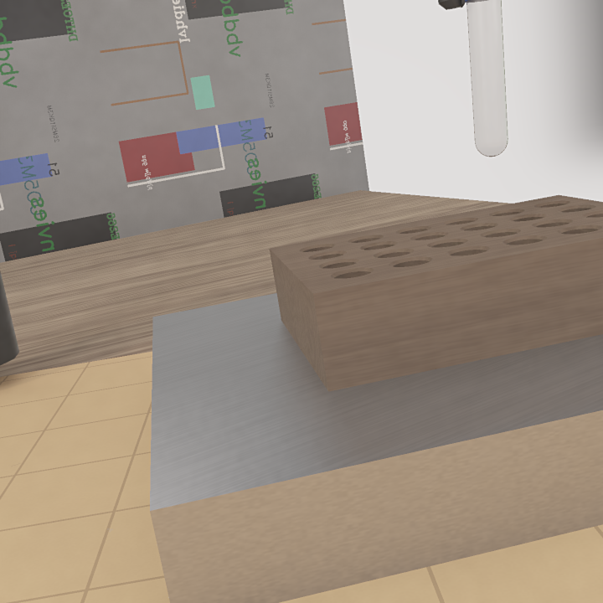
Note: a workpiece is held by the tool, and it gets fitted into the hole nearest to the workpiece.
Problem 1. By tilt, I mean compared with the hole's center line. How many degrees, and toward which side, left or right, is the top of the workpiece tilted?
3 degrees, right
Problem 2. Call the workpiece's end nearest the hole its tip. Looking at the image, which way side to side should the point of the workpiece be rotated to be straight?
Right
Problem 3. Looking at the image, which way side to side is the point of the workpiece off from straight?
Left
